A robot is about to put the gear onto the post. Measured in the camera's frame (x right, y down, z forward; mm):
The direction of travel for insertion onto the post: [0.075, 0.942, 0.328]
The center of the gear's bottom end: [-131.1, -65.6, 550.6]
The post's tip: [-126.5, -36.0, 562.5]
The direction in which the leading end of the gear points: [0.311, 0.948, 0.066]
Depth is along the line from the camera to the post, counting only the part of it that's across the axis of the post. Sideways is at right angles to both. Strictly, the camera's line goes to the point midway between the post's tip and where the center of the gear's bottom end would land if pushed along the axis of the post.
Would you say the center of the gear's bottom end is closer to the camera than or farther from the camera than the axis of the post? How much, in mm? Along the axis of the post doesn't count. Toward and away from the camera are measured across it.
closer, 1 mm

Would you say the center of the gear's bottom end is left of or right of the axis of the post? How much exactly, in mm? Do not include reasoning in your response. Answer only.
left, 3 mm

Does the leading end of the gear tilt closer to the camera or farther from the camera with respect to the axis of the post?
closer

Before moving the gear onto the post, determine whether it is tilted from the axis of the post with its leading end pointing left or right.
right
